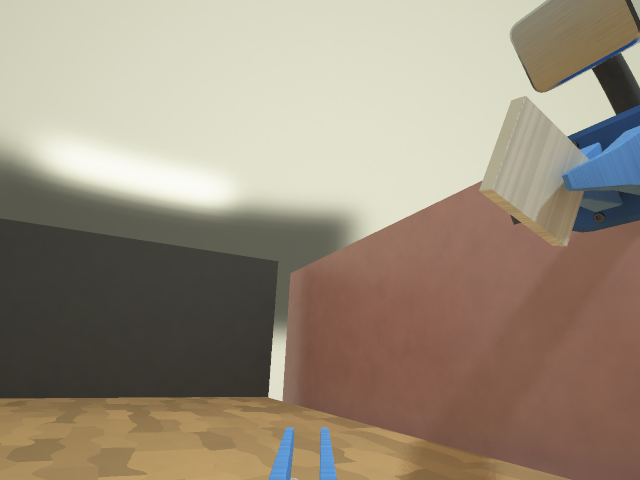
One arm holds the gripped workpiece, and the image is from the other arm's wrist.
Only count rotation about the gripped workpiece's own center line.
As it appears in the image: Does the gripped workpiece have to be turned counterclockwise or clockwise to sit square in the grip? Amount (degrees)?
18° counterclockwise

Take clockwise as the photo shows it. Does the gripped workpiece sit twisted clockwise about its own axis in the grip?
yes

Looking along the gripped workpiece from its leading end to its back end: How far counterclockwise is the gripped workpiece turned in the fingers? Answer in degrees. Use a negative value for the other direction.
-18
